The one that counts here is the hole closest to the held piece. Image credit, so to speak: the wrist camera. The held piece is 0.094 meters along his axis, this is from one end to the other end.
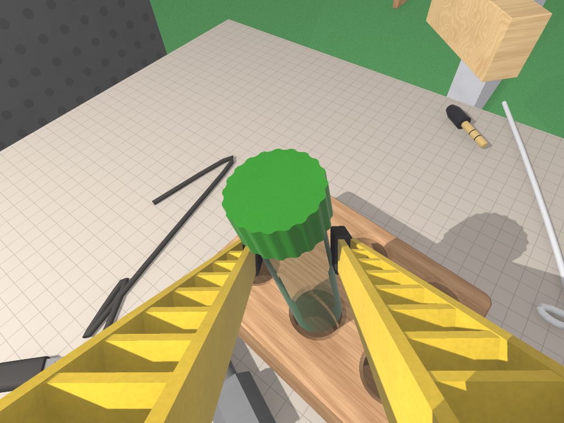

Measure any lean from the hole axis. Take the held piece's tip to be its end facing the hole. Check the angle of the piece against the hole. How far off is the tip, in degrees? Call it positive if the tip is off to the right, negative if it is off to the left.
+9°

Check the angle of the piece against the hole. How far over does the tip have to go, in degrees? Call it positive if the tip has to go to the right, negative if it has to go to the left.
-9°

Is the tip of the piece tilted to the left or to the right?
The tip is tilted to the right.

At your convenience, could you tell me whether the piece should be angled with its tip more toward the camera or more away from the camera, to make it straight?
Toward
